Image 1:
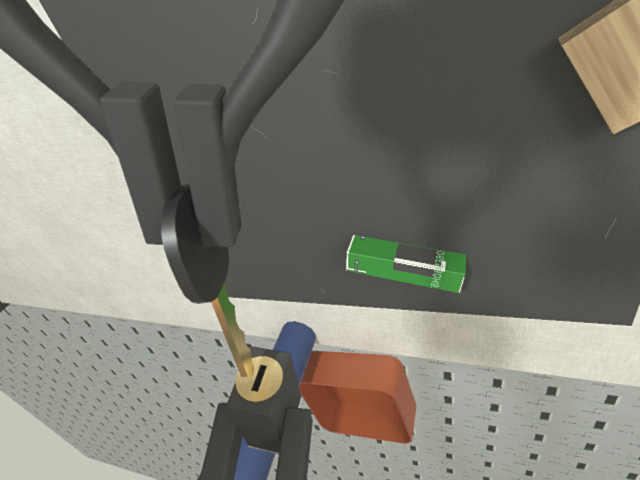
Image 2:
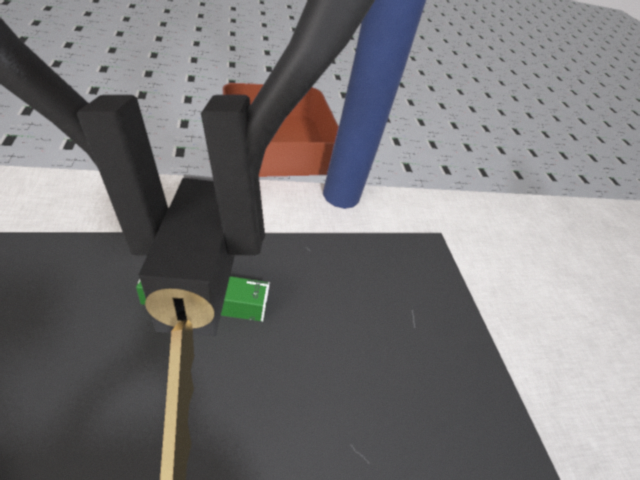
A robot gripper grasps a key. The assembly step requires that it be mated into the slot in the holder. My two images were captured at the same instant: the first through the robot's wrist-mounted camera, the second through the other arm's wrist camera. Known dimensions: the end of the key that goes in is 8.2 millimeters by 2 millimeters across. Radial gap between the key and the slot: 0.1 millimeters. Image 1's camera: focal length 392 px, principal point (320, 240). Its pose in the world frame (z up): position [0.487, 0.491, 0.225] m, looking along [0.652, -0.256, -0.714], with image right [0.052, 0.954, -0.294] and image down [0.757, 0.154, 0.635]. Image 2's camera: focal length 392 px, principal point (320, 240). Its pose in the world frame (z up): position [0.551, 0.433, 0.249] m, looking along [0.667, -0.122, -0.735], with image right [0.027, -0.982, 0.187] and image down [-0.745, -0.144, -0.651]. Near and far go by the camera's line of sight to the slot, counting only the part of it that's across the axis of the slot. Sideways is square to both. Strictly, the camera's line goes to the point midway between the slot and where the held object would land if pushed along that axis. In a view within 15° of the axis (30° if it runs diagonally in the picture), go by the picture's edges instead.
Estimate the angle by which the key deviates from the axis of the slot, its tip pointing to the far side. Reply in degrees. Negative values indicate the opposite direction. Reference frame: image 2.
-10
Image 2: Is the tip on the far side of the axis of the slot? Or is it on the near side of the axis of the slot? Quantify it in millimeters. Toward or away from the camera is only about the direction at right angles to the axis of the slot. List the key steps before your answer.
Image 2: tip at (185, 322), slot at (180, 309)
Image 1: tip at (250, 372), slot at (259, 377)
Let g be the gap along the axis, d the offset away from image 2's camera, and s the offset to the right in image 2
s ≈ 1.8 mm
In image 2 it looks 2.3 mm out along the axis: 0.84 g + 0.54 d - 0.01 s = 2.3
In image 1 it looks -1.8 mm across the axis (right is positive): 0.82 d - 0.58 s = -1.8
Solving: g = 3.4 mm, d = -0.9 mm
=> Near side, 0.9 mm
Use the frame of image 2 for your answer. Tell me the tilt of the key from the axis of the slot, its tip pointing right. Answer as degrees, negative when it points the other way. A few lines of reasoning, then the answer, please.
Tip at (185, 322)
20 mm back along its center line: (179, 429)
If it were straight, that would be at (155, 422)
The difference has a component of 26.0 px right
At about 5.92 px/mm, that's 26.0 / 5.92 = 4.4 mm
Its tail end leans asin(4.4 / 20) = 13° that way, so its tip points left
=> -13
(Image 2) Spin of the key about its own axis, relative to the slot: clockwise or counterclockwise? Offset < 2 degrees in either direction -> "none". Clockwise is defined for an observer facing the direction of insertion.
Counterclockwise
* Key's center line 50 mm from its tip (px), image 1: (193, 224)
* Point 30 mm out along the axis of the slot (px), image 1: (237, 321)
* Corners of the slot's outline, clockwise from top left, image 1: (260, 364), (267, 365), (258, 392), (250, 390)
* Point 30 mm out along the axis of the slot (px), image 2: (129, 466)
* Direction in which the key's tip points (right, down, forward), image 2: [-0.12, -0.84, 0.52]
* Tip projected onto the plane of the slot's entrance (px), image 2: (189, 309)
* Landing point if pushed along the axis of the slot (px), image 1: (252, 378)
